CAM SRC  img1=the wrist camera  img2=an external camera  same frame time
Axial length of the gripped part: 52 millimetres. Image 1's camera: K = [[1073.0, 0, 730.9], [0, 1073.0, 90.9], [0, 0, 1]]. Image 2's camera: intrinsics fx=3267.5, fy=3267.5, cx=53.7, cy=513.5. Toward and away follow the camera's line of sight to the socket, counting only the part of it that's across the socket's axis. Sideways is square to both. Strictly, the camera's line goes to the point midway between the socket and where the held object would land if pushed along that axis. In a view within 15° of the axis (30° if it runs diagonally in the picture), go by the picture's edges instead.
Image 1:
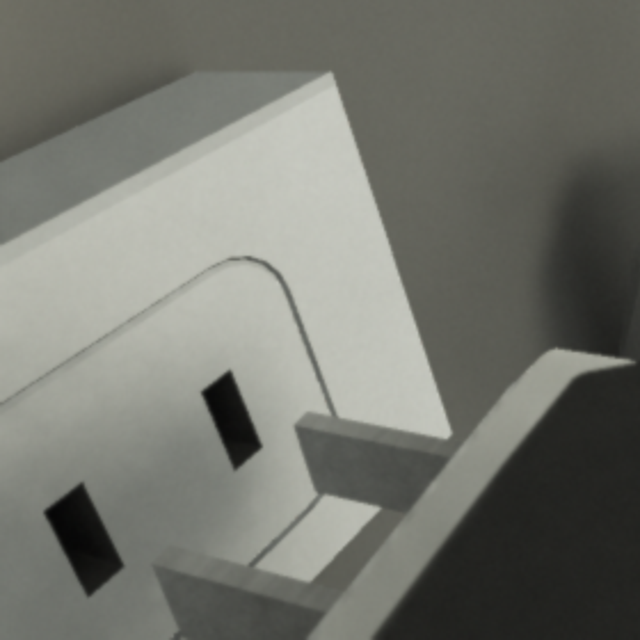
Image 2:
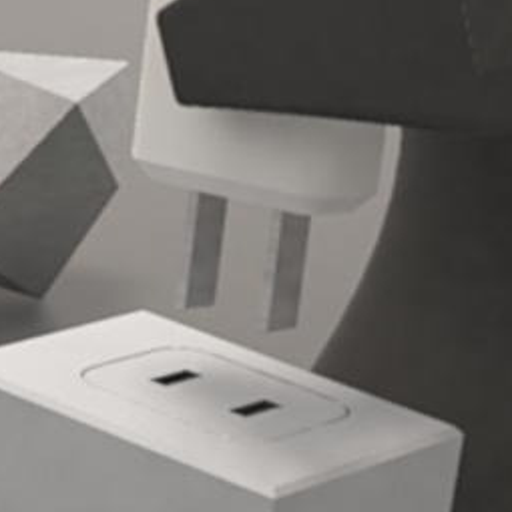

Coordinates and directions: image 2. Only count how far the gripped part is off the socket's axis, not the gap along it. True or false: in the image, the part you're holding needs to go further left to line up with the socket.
True

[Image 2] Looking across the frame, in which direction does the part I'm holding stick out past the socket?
To the right.

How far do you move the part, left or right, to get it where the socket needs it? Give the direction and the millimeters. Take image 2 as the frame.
1.1 mm left

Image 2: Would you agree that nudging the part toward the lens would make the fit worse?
Yes

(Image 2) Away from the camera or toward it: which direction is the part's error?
Toward the camera.

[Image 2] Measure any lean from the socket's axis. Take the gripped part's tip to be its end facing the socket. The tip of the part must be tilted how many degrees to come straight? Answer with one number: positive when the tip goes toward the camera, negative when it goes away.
-7°

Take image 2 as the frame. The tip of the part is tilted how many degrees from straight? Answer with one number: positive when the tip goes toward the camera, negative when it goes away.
+7°

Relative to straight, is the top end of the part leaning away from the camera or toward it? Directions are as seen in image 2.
It leans 7 degrees away from the camera.
